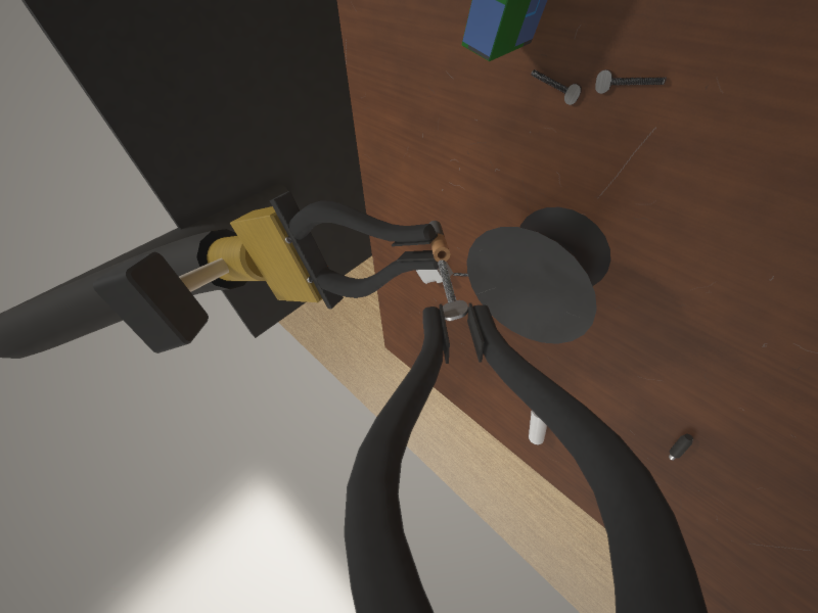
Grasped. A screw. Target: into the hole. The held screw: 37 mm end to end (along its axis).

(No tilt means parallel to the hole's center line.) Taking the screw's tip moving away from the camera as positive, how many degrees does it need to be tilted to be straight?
18°
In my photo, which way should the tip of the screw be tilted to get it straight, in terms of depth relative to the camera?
Away from the camera
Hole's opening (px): (441, 254)
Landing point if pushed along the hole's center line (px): (439, 255)
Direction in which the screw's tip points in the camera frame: [-0.12, -0.75, 0.65]
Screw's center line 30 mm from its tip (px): (453, 306)
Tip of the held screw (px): (441, 262)
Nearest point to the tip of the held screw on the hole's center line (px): (443, 261)
